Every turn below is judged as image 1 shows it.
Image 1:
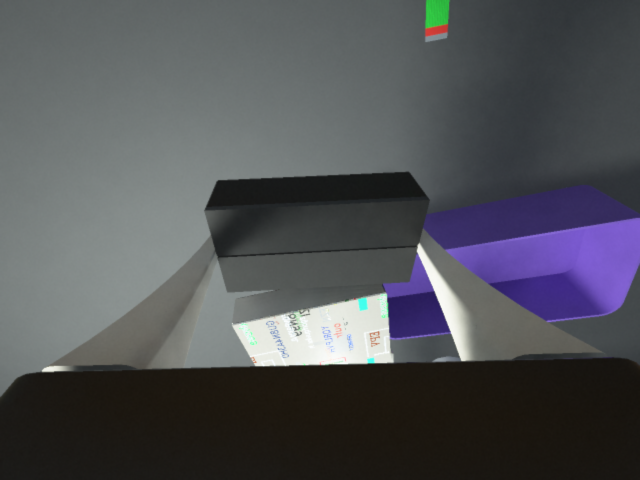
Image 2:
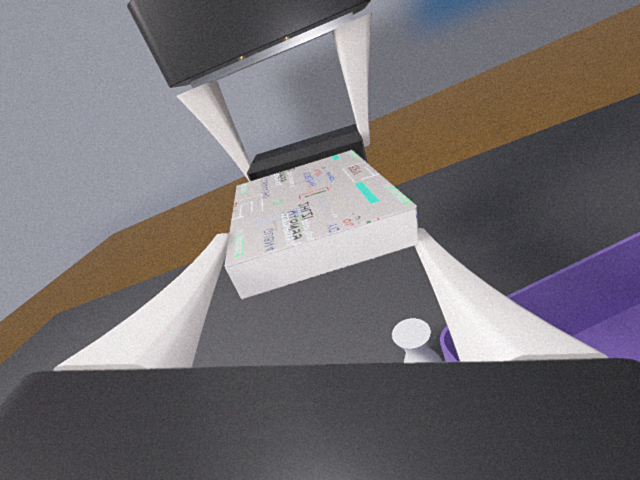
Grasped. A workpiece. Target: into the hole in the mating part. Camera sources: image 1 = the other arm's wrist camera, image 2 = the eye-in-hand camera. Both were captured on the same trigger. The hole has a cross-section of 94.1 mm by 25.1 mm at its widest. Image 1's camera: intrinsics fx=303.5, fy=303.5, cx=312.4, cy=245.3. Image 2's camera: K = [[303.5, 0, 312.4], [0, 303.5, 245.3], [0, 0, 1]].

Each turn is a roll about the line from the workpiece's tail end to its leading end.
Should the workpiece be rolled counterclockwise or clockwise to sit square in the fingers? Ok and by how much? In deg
counterclockwise, 13 degrees

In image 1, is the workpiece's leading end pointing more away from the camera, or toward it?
toward

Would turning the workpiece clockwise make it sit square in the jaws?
no

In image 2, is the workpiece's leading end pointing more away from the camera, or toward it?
away
